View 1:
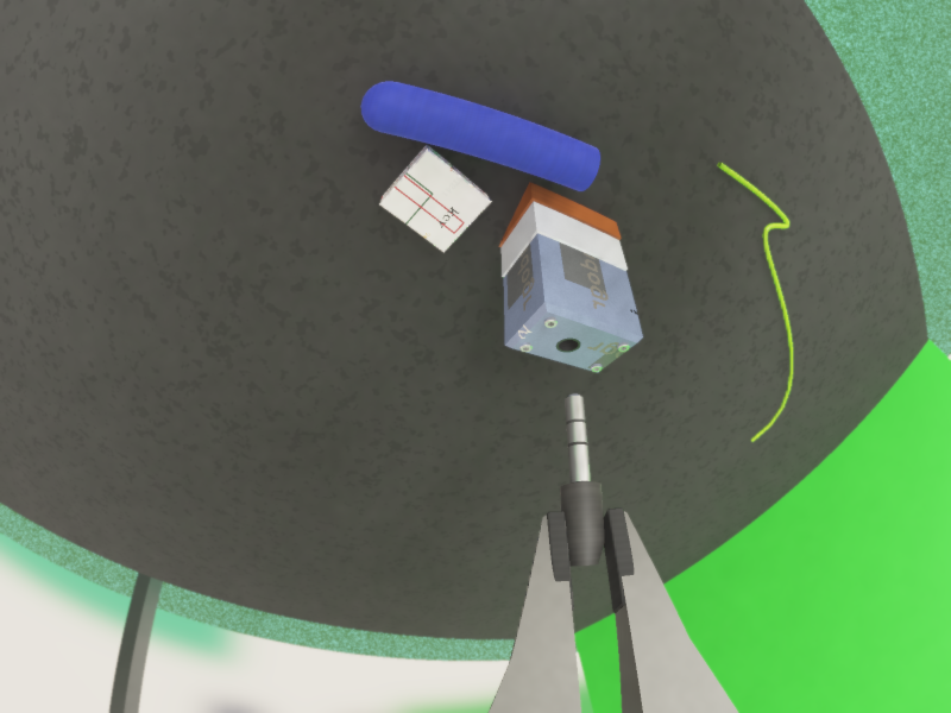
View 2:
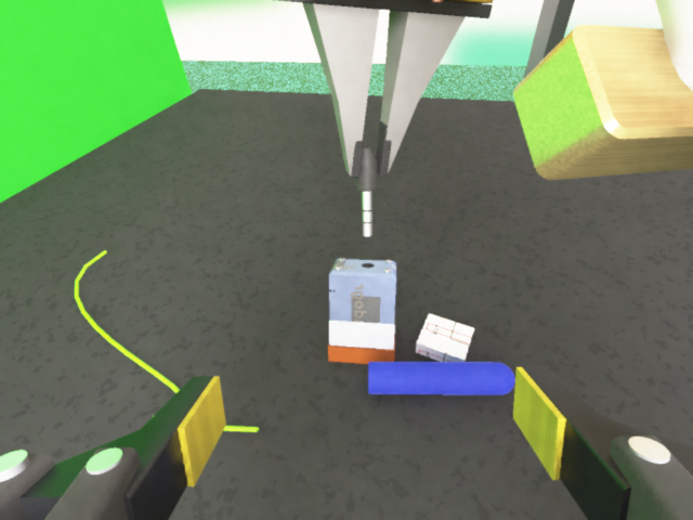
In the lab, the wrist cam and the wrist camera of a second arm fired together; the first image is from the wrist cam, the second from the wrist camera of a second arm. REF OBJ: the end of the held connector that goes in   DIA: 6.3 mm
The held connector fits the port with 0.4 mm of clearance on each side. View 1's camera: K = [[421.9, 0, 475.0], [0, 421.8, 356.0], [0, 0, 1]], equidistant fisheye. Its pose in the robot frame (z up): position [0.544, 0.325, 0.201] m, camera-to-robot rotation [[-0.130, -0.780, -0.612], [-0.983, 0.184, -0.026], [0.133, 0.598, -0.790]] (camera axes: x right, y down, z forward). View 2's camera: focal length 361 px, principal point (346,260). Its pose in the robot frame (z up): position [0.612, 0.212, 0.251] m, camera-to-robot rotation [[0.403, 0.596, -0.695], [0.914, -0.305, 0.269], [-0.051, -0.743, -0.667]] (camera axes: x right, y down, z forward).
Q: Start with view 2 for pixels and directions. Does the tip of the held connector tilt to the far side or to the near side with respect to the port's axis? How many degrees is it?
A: near side, 3°

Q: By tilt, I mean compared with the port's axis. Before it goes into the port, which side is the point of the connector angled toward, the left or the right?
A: It's angled toward the right.

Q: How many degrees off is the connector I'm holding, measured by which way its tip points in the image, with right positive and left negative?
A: 2°

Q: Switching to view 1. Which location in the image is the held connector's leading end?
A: (573,396)

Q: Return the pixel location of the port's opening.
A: (568,345)

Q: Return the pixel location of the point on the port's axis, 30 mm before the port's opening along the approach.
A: (576,423)

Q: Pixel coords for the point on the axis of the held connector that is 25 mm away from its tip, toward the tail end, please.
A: (579,470)

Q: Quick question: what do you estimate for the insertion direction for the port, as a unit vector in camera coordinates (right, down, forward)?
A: [0.03, -0.84, 0.54]

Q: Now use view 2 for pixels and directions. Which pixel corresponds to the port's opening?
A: (367,265)

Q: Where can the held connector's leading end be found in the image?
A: (367,236)

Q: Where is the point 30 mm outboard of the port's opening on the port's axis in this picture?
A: (368,221)

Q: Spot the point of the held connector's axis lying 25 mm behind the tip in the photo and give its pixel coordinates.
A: (367,197)

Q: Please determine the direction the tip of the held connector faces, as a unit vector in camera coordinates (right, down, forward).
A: [0.03, 0.96, 0.28]

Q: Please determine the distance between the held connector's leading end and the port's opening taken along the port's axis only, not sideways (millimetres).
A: 20 mm

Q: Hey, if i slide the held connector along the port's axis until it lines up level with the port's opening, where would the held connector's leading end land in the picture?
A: (367,265)

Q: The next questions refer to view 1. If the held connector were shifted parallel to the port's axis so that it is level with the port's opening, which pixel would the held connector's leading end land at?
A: (568,346)

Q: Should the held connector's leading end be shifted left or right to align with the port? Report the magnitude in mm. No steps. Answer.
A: 0 mm
